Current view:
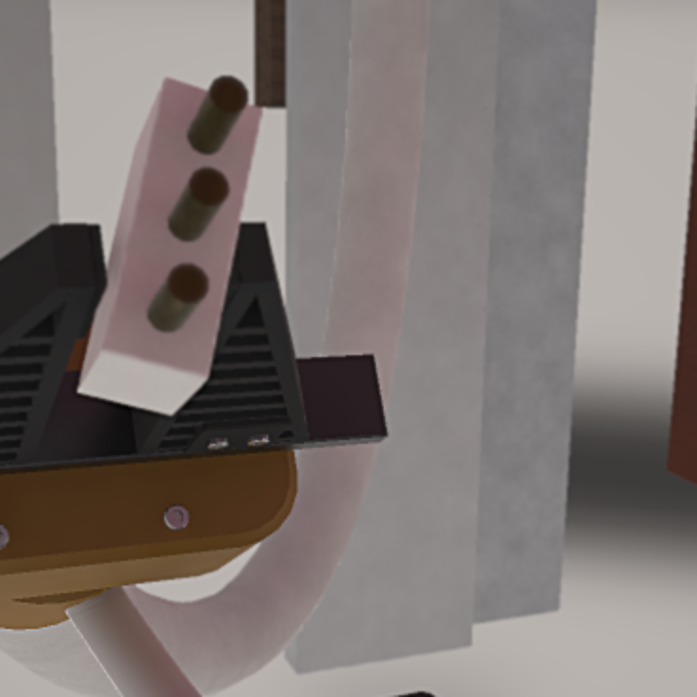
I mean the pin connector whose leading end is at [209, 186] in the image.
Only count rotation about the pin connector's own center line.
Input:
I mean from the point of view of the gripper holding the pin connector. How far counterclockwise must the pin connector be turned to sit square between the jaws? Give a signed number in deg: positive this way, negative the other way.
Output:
-18.5

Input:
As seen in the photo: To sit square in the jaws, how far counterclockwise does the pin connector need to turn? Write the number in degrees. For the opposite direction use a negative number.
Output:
18.5

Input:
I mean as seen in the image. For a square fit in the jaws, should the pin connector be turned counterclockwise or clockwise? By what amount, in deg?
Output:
counterclockwise, 18.5 degrees
